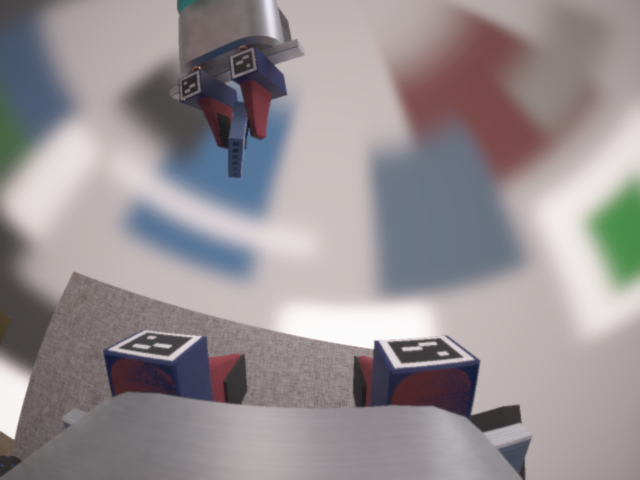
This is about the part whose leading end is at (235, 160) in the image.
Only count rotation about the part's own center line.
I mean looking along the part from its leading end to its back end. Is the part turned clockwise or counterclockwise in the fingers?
clockwise

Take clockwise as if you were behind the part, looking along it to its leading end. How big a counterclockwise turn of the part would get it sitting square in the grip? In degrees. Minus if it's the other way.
-32

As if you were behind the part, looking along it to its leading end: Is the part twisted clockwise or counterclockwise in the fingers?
counterclockwise

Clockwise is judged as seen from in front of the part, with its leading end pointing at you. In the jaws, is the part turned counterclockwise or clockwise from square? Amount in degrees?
clockwise, 32°
